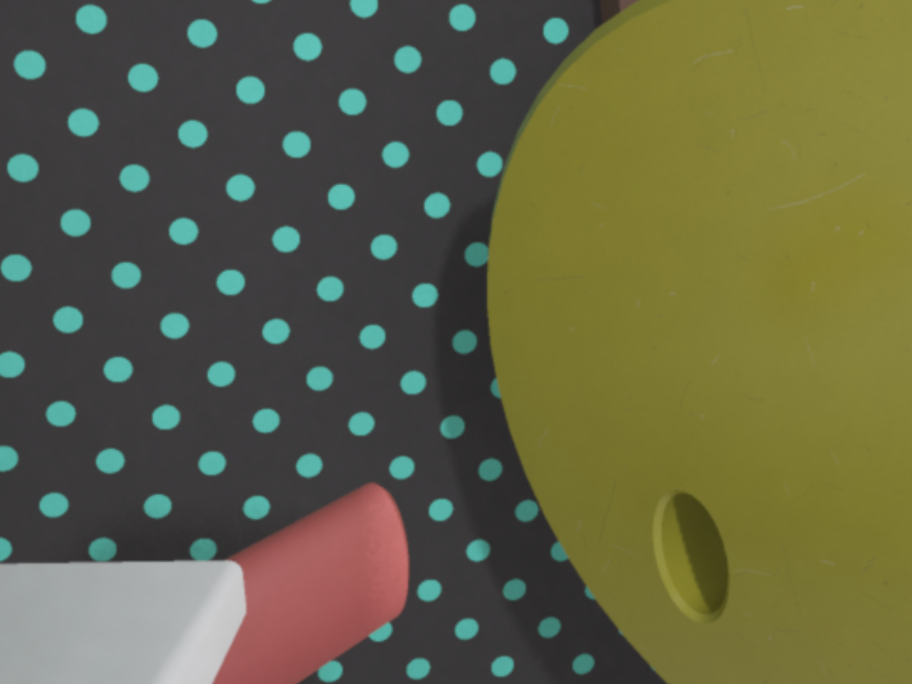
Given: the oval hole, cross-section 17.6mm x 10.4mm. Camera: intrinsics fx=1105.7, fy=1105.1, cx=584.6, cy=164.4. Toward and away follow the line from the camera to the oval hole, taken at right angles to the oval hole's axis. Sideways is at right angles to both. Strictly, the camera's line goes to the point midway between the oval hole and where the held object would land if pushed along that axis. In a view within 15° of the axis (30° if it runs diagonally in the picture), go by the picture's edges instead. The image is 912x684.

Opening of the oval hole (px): (690, 557)
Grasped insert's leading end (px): (388, 547)
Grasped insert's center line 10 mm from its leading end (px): (309, 594)
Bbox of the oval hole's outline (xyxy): [657, 496, 724, 617]
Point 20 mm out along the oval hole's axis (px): (591, 644)
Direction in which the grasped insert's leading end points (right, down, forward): [0.62, -0.20, 0.76]
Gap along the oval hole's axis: 40.1 mm
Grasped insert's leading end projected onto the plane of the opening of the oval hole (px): (628, 392)

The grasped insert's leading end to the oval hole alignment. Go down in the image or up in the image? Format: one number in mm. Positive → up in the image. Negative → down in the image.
-21.2

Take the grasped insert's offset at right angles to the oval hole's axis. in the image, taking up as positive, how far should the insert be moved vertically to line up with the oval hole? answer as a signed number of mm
-21.2 mm

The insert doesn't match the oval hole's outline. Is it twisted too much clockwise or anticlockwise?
clockwise

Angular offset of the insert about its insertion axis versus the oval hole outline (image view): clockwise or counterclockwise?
clockwise

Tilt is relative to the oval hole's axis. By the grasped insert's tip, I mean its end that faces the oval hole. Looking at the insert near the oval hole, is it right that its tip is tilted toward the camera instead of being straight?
No

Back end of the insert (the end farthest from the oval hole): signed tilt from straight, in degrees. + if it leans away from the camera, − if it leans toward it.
-4°
